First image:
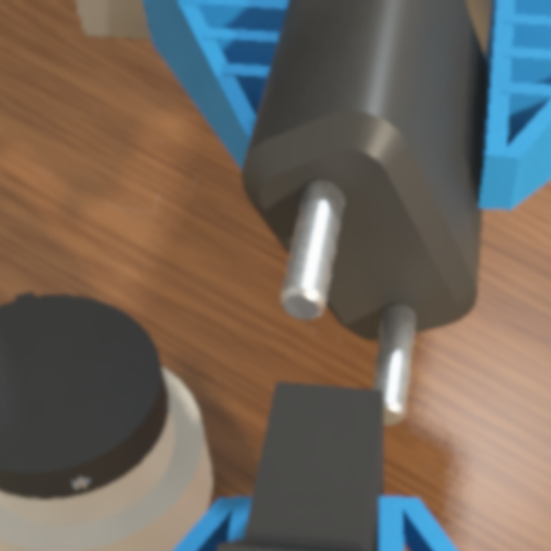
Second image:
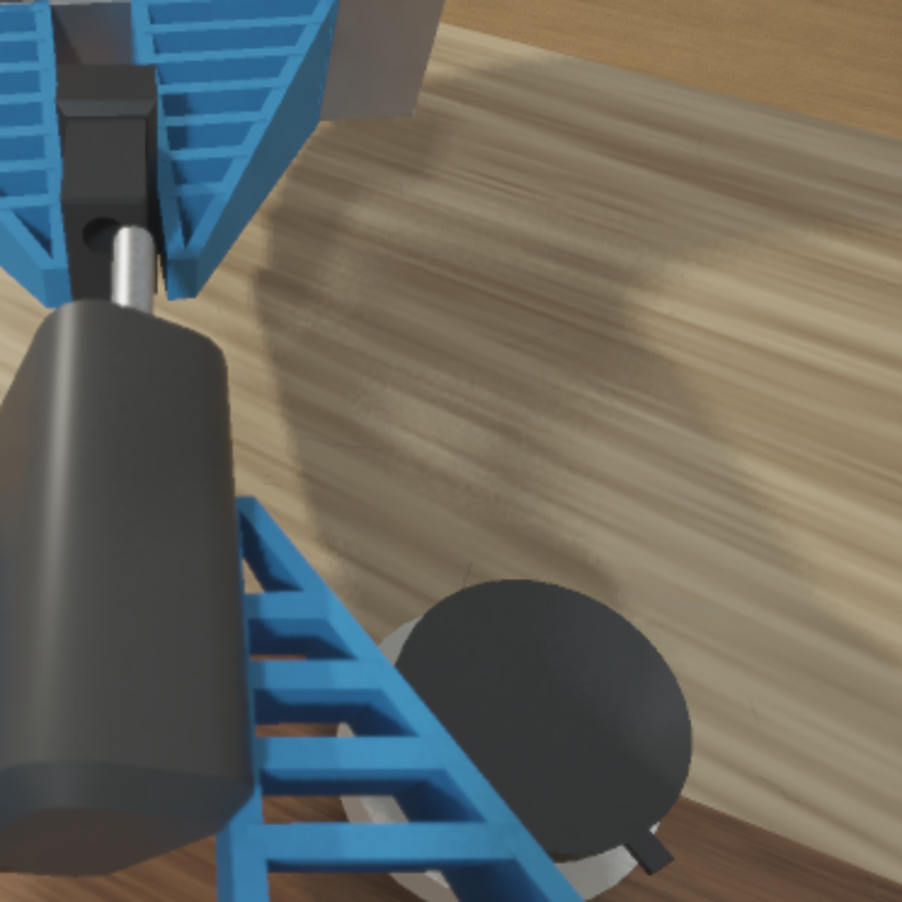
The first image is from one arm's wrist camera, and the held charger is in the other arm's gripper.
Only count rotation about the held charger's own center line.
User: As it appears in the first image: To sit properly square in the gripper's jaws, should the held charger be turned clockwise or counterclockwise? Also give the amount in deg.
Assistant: 26° clockwise

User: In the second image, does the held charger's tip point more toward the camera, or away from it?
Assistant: away

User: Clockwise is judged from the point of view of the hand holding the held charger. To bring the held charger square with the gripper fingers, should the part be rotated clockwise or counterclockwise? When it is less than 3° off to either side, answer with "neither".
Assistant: counterclockwise

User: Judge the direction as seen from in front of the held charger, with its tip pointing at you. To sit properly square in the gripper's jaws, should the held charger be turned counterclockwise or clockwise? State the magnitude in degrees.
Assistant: 26° clockwise

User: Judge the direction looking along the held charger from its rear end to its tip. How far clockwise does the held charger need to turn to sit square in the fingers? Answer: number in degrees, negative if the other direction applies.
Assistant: -26
